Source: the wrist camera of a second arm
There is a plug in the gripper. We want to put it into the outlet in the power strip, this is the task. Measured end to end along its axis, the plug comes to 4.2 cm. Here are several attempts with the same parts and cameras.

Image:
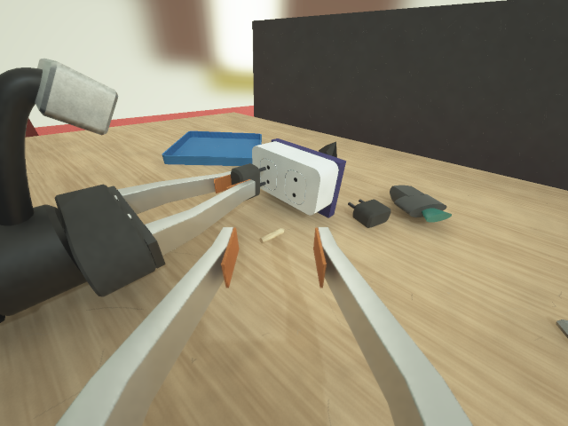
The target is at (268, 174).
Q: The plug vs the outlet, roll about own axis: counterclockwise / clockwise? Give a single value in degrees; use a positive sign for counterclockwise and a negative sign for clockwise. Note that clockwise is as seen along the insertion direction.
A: 0.0
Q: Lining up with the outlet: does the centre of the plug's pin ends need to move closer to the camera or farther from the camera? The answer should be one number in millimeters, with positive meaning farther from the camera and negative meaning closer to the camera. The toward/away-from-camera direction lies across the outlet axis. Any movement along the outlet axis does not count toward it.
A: 0.0
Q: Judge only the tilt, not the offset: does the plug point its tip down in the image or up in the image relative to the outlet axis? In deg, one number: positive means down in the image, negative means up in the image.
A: 0.0
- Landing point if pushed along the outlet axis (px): (268, 174)

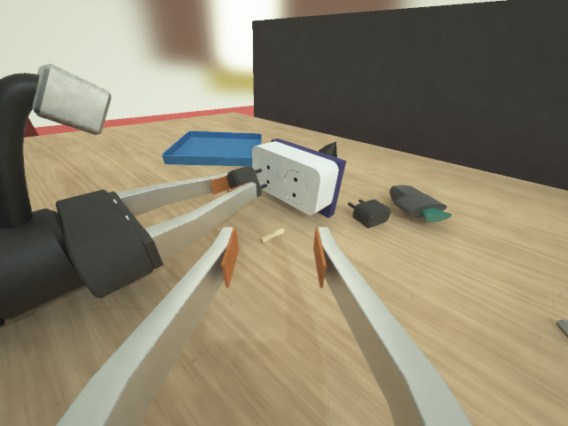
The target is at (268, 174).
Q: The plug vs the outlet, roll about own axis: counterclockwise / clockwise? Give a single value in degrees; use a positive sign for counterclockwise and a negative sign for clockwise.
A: +31.6
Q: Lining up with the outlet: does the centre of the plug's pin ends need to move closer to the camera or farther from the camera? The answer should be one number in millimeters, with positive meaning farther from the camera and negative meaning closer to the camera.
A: -1.8
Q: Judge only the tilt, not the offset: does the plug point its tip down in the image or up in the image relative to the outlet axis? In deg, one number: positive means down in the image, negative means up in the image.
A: 0.0
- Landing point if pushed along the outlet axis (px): (267, 176)

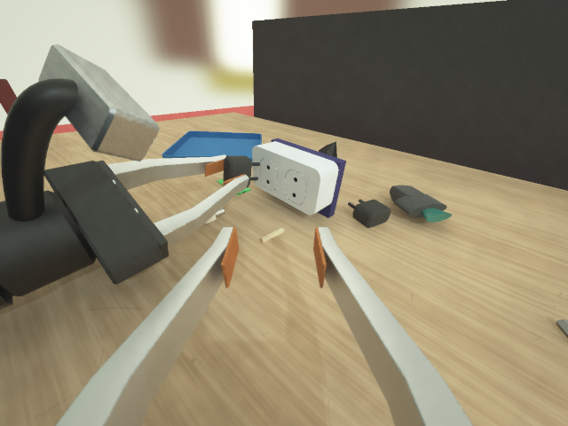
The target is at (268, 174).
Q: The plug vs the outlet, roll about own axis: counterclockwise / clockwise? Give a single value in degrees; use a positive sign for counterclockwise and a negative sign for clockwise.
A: -0.5
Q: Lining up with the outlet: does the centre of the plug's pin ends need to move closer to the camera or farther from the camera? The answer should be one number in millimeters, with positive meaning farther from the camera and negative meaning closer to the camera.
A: -13.7
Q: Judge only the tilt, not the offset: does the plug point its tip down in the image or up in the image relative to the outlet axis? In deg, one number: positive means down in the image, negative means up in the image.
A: +12.8
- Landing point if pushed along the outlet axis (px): (259, 171)

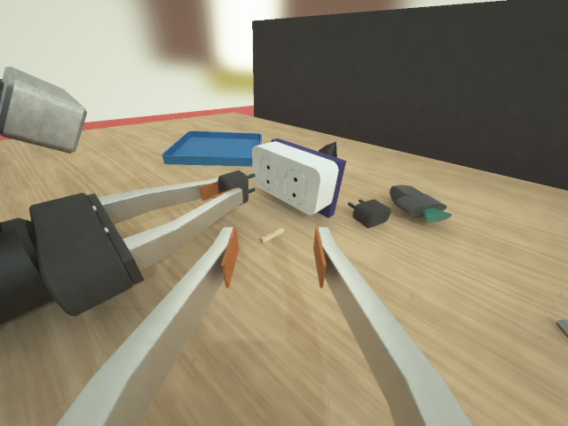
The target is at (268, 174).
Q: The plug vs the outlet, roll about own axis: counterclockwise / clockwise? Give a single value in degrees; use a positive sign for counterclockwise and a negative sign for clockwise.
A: -2.1
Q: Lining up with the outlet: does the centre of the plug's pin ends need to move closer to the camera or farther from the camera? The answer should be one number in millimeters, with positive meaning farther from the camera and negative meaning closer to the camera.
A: -4.6
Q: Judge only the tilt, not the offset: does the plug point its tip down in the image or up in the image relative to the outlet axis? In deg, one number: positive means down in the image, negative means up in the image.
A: -0.1
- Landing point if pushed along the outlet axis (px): (266, 177)

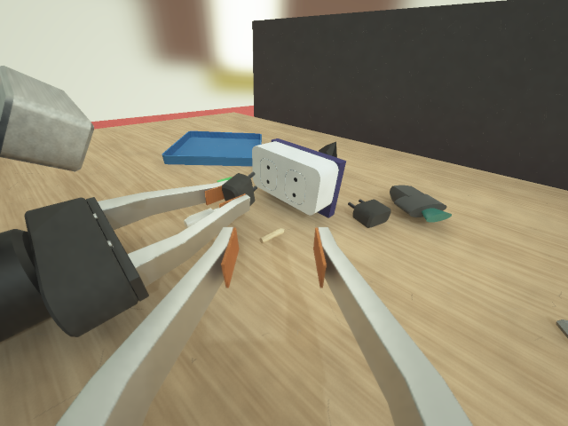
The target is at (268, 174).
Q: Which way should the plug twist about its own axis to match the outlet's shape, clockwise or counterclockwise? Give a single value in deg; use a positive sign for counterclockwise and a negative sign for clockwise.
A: +0.8
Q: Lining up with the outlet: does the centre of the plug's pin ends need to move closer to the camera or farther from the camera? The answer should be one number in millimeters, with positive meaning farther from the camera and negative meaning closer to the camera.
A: +2.6
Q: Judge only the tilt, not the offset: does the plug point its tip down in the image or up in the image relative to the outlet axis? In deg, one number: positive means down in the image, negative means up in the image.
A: -16.2
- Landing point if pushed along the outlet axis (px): (269, 175)

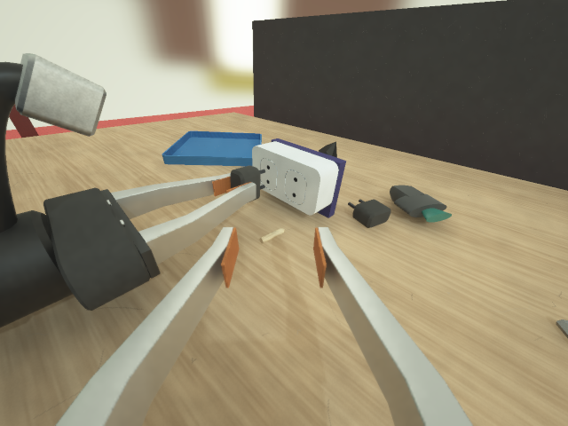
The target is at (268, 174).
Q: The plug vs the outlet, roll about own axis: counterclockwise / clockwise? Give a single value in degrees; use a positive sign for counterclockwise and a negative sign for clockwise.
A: +2.4
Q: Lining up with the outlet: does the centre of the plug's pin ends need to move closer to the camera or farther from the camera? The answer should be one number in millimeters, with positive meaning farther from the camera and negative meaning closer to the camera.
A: +4.5
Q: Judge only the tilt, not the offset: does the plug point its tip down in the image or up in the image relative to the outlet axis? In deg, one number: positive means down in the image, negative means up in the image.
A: +0.8
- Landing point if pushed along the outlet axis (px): (271, 176)

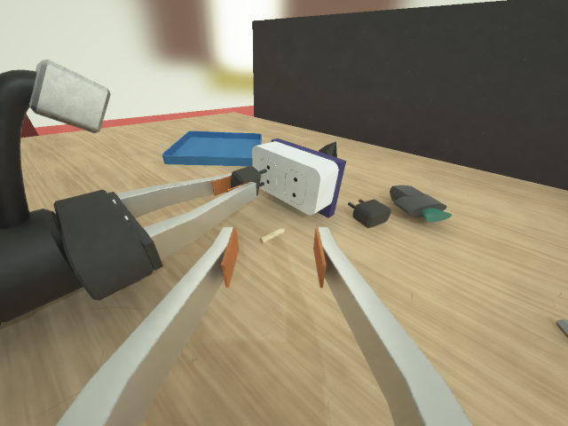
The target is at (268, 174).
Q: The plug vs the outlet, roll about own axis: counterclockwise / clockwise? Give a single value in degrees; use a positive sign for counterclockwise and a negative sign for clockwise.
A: -13.7
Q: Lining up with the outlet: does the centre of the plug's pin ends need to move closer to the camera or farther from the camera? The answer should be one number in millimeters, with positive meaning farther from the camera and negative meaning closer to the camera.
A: +1.3
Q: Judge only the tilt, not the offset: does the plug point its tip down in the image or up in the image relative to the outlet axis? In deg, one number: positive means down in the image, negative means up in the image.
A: -1.6
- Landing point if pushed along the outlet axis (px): (269, 175)

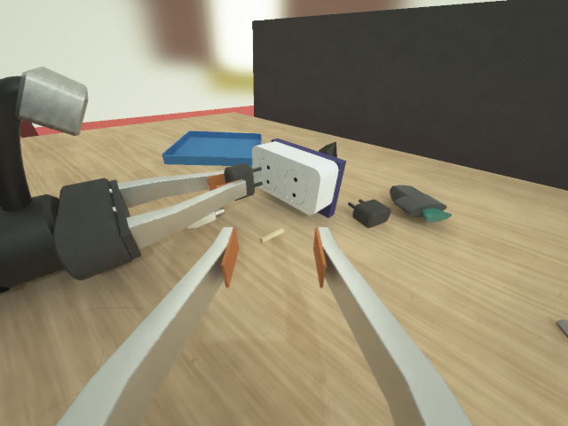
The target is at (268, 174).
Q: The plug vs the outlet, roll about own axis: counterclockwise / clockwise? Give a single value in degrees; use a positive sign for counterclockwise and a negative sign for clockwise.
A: +2.9
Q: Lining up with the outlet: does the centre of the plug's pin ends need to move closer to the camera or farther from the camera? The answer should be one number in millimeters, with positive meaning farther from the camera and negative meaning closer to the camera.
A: -2.9
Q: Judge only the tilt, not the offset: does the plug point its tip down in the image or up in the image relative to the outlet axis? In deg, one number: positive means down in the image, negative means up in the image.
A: +3.1
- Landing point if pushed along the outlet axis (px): (266, 174)
